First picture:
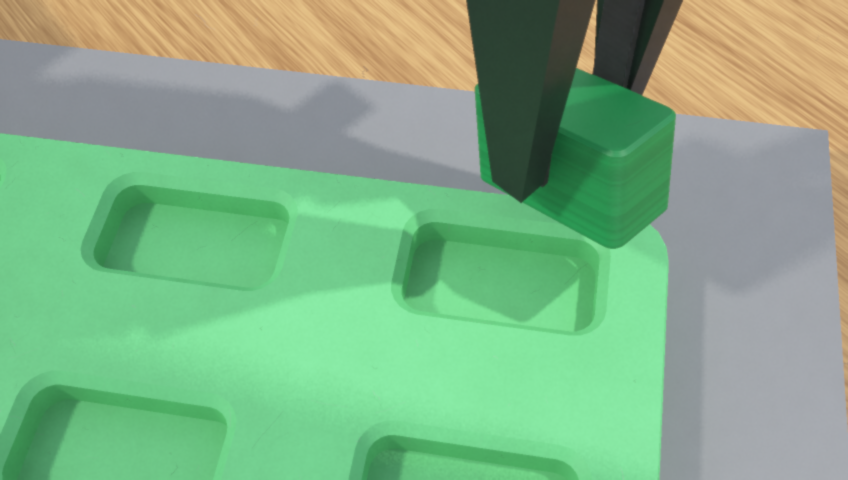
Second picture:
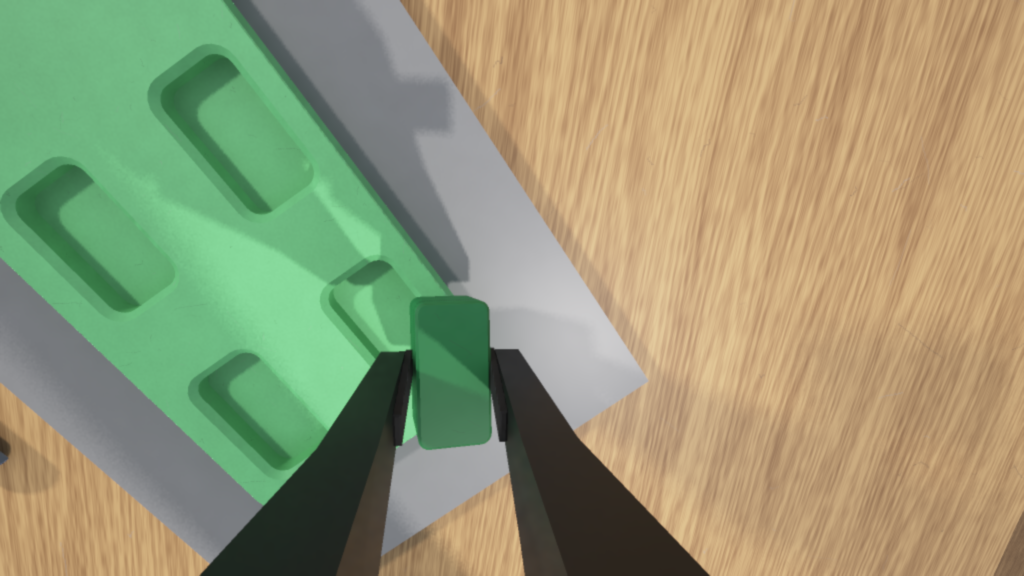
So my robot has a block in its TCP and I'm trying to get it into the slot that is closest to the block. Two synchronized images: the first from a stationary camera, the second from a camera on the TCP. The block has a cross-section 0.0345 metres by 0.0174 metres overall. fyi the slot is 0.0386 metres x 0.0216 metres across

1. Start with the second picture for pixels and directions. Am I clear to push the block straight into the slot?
Not yet. Tilt the block's tail end 5 degrees to the left and 14 degrees away from the viewer, pivoting on its leading end. Turn it 35 degrees anticlockwise, as seen from its tail end. Shift the block 15 mm to the left. Then push it straight in.
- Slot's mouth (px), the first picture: [501, 269]
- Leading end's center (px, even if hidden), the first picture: [571, 192]
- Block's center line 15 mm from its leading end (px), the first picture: [571, 129]
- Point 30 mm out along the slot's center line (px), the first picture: [508, 179]
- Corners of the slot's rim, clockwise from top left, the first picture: [415, 213], [602, 237], [594, 329], [397, 302]
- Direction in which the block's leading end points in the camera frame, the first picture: [0.09, 0.74, 0.66]
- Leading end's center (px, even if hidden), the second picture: [443, 358]
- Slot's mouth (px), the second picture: [392, 328]
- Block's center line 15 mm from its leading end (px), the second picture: [450, 369]
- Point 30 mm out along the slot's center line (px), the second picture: [379, 371]
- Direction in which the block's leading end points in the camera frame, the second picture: [-0.25, -0.05, 0.97]
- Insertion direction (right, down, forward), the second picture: [-0.12, -0.27, 0.95]
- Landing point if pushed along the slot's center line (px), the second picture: [443, 338]
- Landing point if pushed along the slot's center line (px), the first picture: [564, 235]
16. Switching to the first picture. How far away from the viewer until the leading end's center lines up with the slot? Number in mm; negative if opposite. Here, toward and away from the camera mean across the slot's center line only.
-10
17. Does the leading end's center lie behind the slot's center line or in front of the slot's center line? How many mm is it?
10 mm behind
